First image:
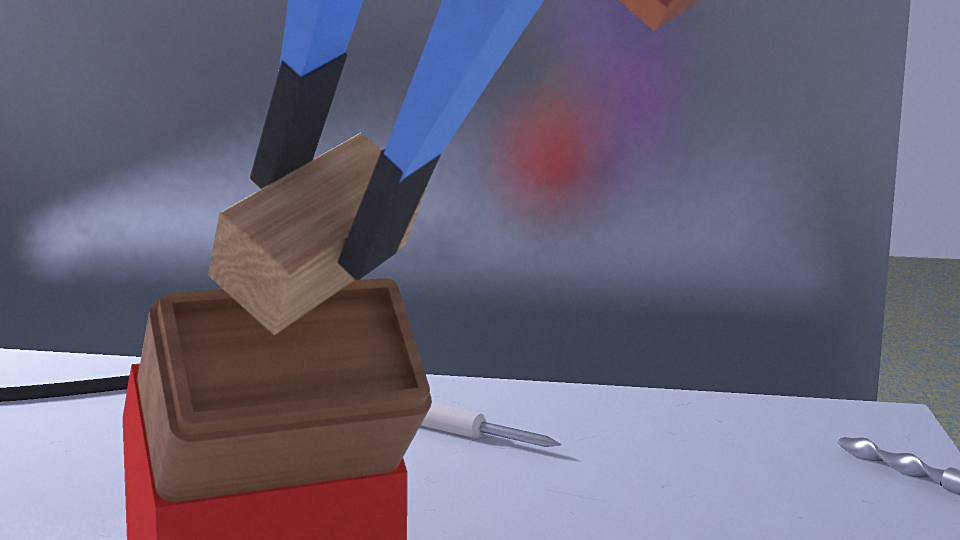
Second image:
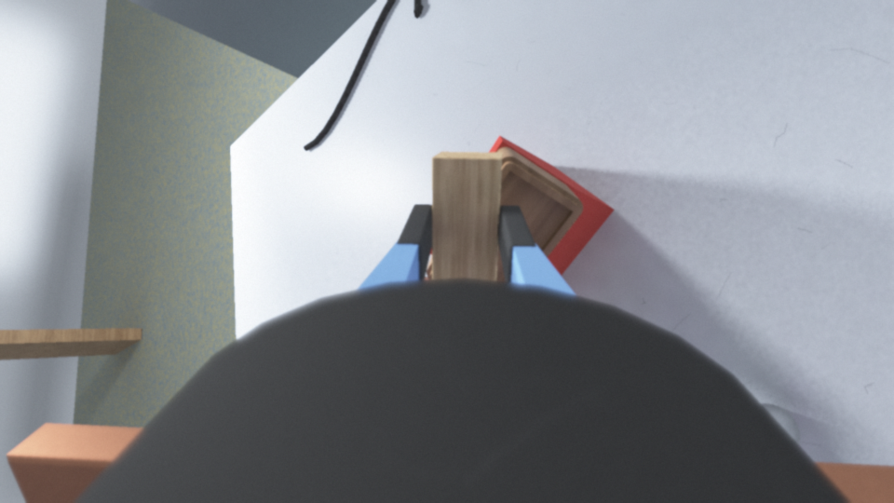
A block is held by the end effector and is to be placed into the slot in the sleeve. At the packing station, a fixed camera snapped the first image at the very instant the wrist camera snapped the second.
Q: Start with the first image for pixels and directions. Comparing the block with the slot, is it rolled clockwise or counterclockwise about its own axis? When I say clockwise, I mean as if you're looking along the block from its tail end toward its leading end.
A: Counterclockwise
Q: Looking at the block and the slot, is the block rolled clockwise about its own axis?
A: No
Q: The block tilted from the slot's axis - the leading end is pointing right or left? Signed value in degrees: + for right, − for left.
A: 2.0
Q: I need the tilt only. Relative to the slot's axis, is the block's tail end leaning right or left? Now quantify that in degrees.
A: 2.0° left
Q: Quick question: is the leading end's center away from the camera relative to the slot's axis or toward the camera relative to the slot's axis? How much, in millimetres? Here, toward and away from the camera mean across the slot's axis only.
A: 21.1 mm away
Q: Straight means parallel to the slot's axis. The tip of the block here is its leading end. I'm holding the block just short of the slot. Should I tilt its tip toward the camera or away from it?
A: Away from the camera.
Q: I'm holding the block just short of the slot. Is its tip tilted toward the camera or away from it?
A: Toward the camera.
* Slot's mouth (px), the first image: (296, 345)
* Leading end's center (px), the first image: (310, 260)
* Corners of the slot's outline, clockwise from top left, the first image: (172, 302), (387, 287), (418, 387), (193, 412)
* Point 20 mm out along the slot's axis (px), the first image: (312, 301)
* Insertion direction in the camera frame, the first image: [-0.31, 0.59, 0.75]
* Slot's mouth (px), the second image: (502, 246)
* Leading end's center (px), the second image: (470, 214)
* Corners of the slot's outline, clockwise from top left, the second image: (510, 170), (573, 211), (494, 313), (436, 278)
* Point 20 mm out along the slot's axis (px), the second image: (504, 263)
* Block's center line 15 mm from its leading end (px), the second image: (466, 223)
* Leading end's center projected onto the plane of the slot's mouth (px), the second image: (470, 209)
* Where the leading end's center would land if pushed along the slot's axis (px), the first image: (304, 278)
